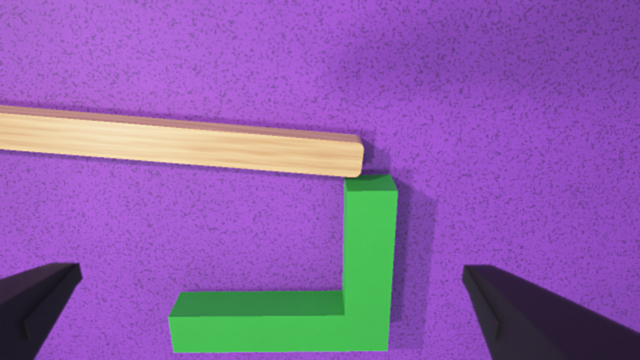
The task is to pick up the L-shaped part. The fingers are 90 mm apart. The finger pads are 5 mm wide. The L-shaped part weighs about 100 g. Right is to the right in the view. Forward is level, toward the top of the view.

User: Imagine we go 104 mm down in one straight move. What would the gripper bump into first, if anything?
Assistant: Nothing
